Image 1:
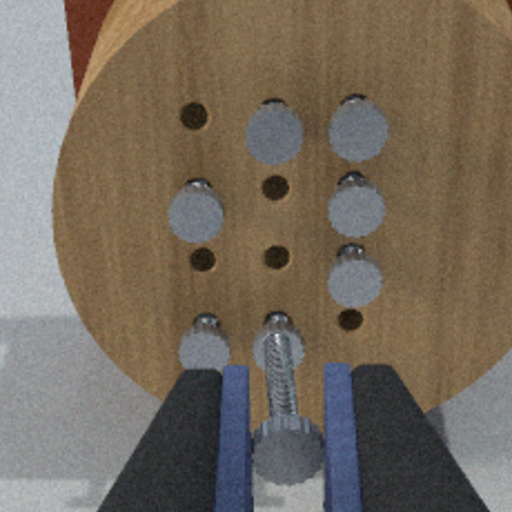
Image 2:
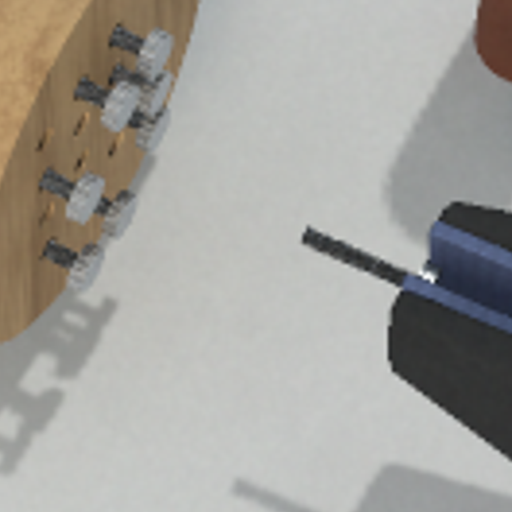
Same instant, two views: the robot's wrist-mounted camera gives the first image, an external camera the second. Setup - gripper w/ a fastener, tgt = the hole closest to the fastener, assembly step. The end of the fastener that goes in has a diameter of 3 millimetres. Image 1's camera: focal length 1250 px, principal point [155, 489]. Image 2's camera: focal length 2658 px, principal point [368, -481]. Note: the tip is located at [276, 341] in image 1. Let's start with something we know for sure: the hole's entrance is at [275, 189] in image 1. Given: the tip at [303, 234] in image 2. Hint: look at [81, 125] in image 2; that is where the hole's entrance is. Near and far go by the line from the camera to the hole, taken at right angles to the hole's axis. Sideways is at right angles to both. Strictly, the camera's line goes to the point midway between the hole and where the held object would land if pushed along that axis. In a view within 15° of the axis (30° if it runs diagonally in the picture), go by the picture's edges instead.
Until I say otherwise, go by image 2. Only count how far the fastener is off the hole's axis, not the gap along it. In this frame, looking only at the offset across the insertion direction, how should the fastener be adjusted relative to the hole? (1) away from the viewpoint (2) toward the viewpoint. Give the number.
2

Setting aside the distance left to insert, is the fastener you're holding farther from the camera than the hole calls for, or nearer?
Farther

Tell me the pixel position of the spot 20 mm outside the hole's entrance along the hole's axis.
[199, 181]

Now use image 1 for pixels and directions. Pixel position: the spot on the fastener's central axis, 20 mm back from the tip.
[287, 455]

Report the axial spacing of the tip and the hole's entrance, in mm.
37.2 mm

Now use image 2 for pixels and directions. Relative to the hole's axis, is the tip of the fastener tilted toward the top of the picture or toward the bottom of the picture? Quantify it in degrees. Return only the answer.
down, 2°

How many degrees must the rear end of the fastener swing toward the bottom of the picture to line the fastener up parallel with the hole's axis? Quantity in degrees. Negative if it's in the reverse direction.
2

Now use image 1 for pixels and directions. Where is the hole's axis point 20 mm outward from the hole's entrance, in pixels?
[275, 260]

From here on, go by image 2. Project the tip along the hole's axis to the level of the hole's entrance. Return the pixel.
[81, 128]

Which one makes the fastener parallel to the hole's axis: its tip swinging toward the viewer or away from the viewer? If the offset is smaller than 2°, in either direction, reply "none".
away

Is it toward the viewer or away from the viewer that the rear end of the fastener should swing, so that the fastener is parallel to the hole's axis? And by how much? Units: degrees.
toward, 3°

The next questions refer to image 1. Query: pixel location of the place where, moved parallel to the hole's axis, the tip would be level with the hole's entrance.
[275, 195]
